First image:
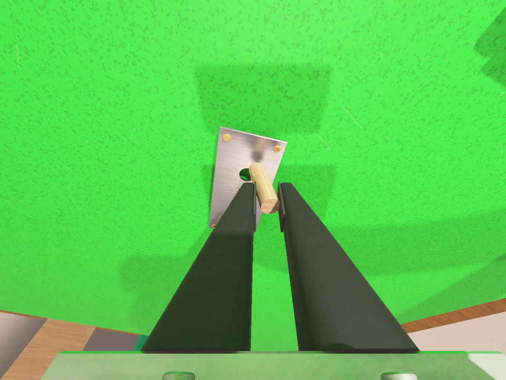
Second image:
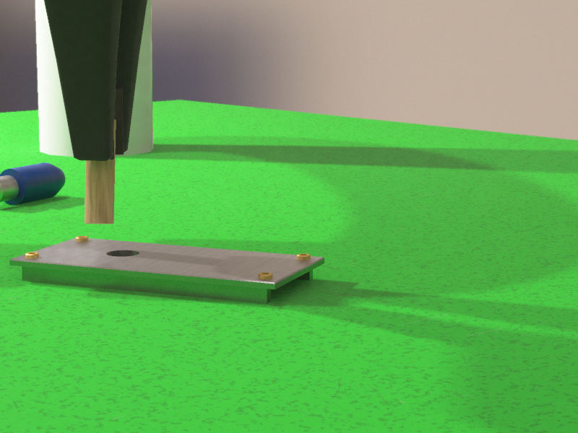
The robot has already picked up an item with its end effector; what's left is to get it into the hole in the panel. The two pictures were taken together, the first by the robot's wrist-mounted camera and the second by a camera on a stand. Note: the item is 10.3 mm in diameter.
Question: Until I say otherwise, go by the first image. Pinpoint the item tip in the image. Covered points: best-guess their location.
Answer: [256, 169]

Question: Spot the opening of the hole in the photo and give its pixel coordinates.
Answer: [246, 174]

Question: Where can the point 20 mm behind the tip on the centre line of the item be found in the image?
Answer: [263, 187]

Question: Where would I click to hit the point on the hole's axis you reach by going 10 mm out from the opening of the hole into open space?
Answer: [246, 182]

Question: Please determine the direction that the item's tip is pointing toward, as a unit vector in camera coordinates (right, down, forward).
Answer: [-0.21, -0.59, 0.78]

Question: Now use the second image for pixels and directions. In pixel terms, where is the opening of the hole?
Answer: [122, 253]

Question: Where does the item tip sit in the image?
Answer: [99, 223]

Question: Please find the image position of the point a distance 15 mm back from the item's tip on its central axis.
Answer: [100, 181]

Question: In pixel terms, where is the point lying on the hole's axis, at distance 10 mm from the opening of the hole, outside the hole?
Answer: [122, 225]

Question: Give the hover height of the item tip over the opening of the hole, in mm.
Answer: 9.0 mm

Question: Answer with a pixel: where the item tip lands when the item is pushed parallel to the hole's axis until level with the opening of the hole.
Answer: [99, 248]

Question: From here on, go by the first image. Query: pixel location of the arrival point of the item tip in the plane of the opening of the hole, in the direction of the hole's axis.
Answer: [256, 162]

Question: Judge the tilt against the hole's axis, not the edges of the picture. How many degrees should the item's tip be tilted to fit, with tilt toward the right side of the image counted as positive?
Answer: 12°

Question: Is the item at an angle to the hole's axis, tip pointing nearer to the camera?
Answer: no

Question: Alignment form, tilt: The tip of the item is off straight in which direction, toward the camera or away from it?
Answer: The tip is off straight by 2° away from the camera.

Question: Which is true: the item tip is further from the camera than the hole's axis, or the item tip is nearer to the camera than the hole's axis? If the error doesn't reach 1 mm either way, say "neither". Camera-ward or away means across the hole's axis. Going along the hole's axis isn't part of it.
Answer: nearer

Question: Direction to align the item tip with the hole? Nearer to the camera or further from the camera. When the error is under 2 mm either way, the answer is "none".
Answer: further

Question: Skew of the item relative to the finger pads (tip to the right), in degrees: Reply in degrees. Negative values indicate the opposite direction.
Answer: -12

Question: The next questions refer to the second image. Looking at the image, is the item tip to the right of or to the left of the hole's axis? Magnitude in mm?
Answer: left, 8.0 mm

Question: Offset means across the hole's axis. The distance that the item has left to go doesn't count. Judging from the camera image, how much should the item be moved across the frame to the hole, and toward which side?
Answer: 8.0 mm toward the right
